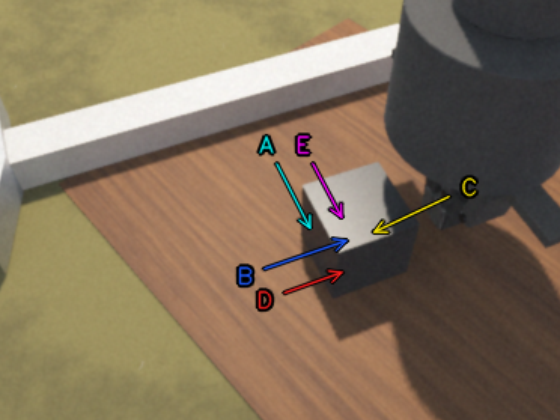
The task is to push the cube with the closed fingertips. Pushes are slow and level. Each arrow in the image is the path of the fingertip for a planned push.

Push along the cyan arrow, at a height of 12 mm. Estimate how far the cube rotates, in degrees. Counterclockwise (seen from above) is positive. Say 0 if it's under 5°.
42
